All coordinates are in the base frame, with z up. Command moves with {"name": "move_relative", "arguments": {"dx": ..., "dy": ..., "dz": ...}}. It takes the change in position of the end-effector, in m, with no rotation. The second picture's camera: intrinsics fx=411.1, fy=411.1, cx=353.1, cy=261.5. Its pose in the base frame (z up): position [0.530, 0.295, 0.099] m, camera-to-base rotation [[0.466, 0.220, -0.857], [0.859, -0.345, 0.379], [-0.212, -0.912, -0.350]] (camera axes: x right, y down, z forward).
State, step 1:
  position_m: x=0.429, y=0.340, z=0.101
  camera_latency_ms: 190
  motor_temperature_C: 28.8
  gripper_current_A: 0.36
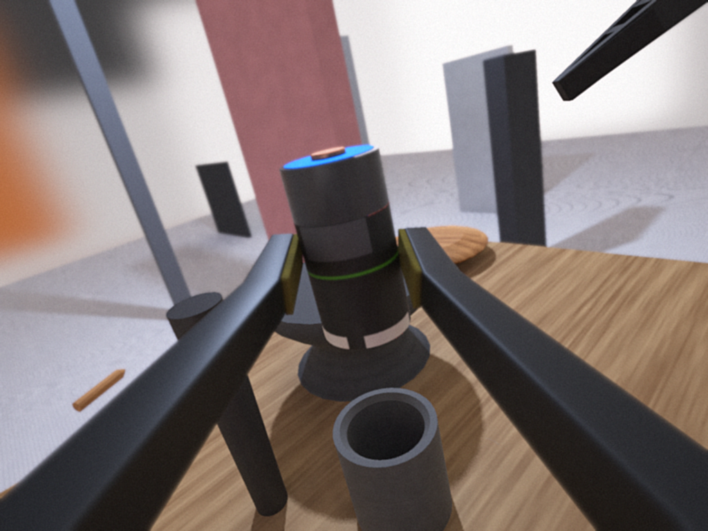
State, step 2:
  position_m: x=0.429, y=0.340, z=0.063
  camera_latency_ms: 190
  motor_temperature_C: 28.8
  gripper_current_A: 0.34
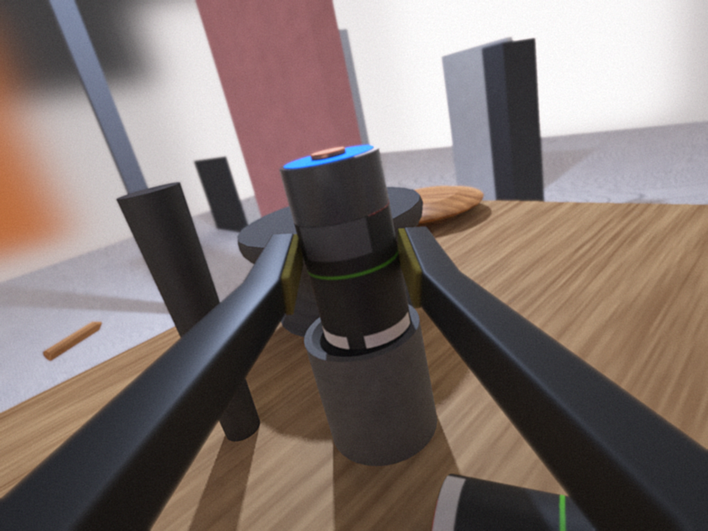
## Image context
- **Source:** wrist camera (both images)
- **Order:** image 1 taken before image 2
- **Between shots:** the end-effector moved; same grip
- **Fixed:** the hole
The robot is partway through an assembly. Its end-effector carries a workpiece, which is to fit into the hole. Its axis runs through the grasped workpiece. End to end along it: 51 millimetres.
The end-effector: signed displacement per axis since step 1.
x=0.000, y=0.000, z=-0.038

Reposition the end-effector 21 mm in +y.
{"name": "move_relative", "arguments": {"dx": 0.000, "dy": 0.021, "dz": 0.000}}
